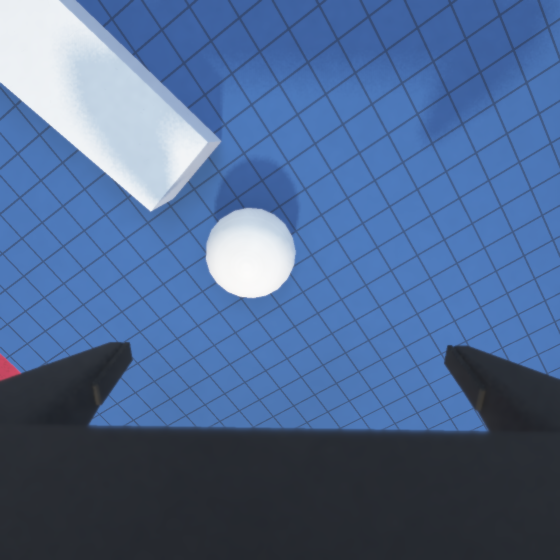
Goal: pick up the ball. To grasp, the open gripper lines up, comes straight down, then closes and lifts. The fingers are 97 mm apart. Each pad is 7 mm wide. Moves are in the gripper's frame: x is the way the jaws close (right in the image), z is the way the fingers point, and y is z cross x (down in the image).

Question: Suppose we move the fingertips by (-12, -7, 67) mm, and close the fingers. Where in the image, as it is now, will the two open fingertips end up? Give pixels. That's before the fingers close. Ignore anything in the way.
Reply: (159, 262) and (366, 263)

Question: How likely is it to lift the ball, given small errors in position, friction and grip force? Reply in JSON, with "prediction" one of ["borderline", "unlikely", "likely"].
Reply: {"prediction": "likely"}

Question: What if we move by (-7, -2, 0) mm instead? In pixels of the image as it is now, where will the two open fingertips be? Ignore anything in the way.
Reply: (109, 346) and (423, 349)

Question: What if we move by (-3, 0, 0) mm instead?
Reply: (121, 350) and (434, 353)

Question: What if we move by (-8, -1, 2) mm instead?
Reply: (108, 343) and (416, 346)

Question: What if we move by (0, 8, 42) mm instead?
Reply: (172, 313) and (403, 315)
